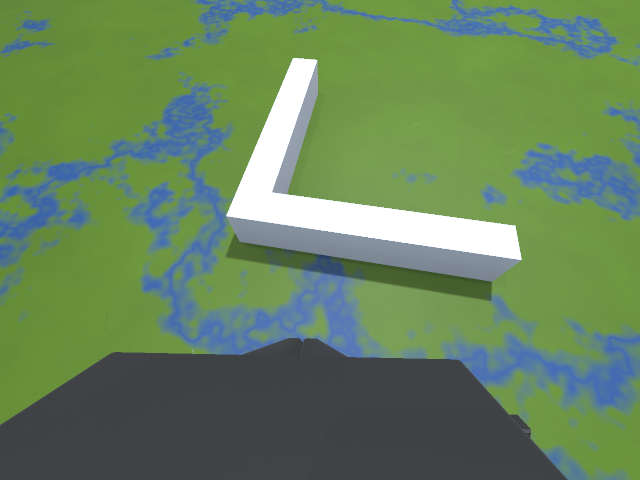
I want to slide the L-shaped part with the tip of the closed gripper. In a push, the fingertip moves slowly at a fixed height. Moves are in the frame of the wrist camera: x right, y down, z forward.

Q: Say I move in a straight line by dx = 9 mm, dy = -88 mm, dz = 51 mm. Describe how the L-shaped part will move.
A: It slides along with almost no turn.
